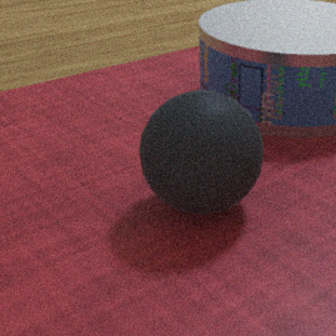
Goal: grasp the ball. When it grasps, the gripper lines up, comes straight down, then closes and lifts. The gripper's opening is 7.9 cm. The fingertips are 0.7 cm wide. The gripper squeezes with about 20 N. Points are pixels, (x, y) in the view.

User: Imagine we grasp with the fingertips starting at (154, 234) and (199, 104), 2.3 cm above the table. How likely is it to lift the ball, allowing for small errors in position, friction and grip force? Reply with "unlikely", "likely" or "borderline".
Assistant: likely
